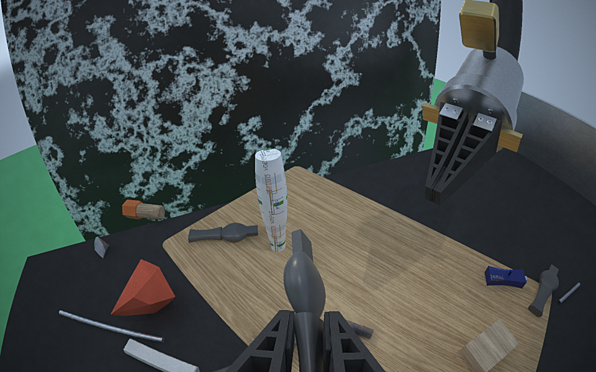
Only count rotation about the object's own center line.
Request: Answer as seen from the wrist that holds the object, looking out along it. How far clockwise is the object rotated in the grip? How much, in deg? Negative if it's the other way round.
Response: -25
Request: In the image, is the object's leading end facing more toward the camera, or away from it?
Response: Away
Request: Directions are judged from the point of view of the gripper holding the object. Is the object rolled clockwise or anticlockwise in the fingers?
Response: Anticlockwise
